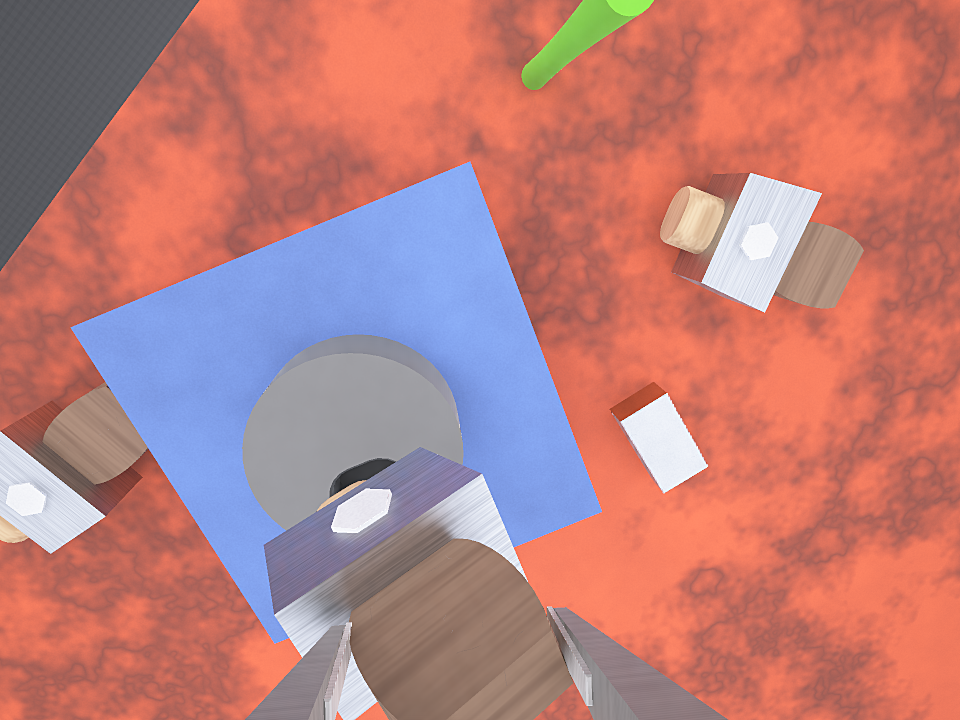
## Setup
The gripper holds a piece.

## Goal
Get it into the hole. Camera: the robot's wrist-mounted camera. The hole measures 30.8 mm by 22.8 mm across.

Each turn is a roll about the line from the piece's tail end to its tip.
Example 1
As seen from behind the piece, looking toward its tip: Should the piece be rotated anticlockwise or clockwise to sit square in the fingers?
clockwise
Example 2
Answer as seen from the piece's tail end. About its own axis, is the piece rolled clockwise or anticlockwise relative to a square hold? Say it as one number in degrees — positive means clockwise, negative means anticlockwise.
-22
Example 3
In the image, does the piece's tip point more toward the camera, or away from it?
away
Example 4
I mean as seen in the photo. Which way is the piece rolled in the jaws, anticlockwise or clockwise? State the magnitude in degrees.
anticlockwise, 22°
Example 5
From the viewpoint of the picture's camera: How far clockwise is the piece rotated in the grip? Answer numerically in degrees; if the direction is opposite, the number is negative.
-22
